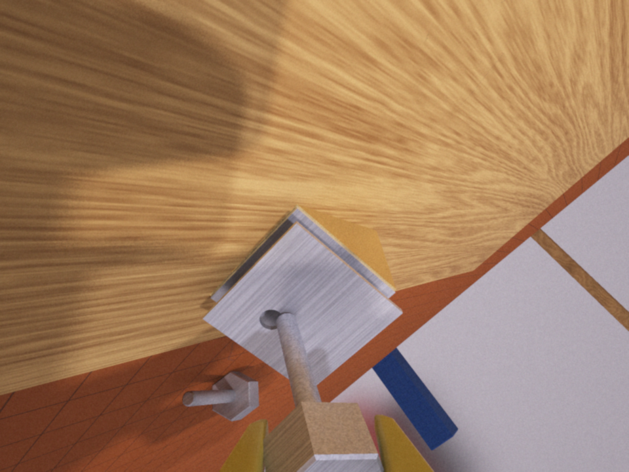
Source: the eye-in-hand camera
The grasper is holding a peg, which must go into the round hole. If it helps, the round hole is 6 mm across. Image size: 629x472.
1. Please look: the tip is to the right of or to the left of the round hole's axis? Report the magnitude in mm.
right, 4 mm

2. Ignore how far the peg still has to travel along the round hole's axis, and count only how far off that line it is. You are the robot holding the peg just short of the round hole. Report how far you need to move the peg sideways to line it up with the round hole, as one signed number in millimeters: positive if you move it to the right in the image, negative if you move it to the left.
-4 mm

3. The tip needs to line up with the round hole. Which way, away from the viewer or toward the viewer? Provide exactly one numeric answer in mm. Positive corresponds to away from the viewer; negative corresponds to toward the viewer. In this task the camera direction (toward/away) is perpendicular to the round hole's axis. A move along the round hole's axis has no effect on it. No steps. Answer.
0

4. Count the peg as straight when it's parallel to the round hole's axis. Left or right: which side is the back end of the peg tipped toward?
Right

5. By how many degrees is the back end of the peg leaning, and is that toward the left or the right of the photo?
11°, toward the right.

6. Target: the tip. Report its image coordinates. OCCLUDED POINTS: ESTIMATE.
(285, 320)

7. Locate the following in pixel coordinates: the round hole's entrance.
(271, 319)

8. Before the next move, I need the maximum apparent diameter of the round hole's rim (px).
24 px

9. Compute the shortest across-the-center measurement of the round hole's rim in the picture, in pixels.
20 px

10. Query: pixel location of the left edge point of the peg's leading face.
(277, 320)

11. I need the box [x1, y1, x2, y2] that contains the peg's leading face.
[277, 313, 294, 327]

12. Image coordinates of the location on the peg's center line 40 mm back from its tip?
(323, 461)

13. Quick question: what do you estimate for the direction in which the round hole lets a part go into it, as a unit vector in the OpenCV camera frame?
[-0.01, -0.41, 0.91]

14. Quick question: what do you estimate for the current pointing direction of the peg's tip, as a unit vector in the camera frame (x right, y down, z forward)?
[-0.20, -0.40, 0.89]

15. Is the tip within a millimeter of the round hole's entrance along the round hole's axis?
yes

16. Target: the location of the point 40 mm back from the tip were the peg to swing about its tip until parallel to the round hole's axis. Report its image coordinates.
(276, 466)

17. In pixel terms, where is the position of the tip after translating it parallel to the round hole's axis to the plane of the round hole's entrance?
(286, 319)

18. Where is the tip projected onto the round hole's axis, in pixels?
(271, 321)

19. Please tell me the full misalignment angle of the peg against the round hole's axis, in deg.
11°
